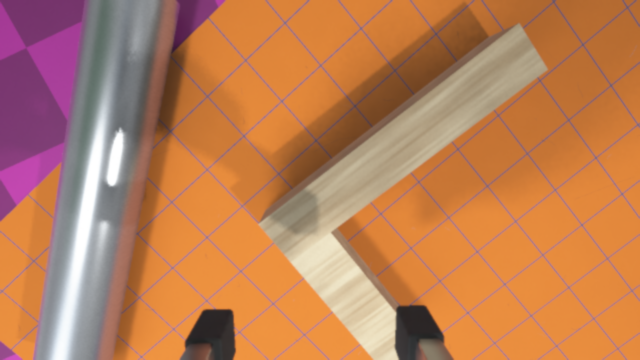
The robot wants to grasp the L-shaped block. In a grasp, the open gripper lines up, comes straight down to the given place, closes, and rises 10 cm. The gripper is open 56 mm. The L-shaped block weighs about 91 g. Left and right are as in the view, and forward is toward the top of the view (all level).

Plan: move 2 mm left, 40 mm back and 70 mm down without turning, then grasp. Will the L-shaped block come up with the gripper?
No.

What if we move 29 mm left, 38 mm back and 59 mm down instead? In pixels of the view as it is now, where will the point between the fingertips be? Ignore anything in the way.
[261, 327]

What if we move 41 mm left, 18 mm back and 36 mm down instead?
[226, 319]

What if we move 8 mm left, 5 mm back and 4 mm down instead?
[293, 335]
